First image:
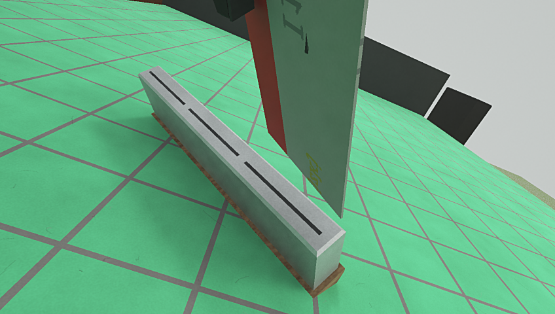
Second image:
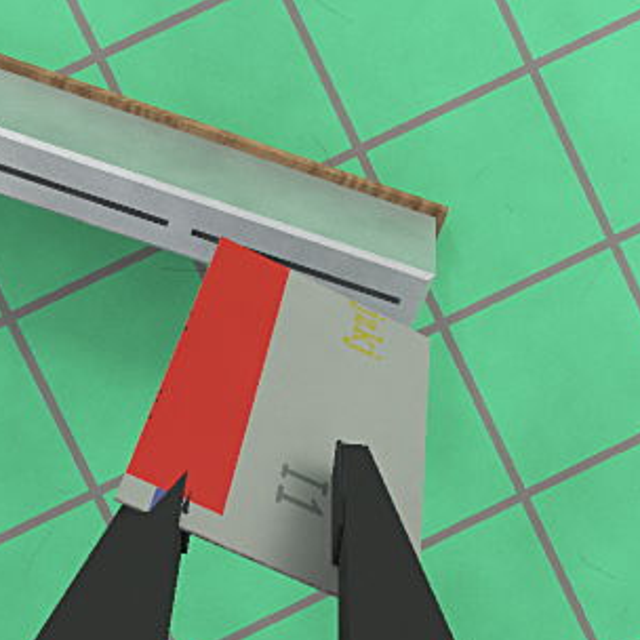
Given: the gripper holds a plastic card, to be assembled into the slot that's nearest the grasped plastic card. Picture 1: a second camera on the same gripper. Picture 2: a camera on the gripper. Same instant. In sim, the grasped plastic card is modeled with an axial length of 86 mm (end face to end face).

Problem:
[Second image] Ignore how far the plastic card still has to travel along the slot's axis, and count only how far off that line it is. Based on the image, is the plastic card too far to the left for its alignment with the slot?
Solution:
No

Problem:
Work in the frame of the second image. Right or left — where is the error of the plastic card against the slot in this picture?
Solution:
Right

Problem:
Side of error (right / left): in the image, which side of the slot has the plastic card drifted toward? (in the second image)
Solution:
Right

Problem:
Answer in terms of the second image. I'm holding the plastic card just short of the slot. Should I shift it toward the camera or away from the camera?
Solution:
I should shift it away from the camera.

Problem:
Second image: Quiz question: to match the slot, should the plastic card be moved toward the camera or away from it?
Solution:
Away from it

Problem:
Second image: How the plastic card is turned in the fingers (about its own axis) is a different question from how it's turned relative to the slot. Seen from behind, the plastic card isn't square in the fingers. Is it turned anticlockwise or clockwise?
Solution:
clockwise

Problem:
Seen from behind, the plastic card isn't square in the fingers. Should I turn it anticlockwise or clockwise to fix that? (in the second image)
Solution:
anticlockwise

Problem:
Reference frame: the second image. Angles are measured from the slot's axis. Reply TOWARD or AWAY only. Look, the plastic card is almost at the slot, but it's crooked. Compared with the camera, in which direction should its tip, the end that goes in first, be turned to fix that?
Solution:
AWAY

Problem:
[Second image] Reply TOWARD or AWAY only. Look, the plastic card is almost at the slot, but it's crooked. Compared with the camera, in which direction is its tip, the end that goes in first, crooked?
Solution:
TOWARD

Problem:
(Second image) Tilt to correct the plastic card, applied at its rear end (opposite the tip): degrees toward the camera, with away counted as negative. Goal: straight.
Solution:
5°

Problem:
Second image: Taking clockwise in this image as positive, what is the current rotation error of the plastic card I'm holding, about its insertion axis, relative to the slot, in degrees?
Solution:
+9°

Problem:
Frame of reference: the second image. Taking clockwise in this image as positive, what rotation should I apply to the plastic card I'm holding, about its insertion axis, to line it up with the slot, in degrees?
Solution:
-9°

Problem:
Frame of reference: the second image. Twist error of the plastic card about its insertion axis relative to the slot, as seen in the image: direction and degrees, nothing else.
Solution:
clockwise 9°
